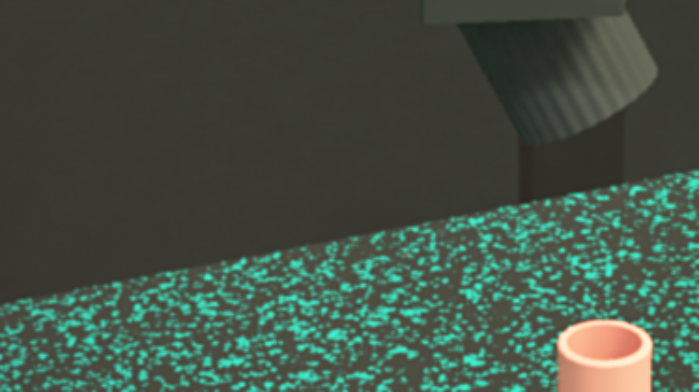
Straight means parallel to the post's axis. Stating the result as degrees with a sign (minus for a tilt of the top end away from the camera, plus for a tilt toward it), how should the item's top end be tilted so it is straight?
+5.8°

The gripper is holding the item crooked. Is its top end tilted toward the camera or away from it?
away

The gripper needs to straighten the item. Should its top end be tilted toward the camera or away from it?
toward

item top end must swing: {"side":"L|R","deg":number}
{"side":"R","deg":27.0}

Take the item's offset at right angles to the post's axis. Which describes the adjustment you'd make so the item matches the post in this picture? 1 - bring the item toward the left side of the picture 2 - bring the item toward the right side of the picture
2

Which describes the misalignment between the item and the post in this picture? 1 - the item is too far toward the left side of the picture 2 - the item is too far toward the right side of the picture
1

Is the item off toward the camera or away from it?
away

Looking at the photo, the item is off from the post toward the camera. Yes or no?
No
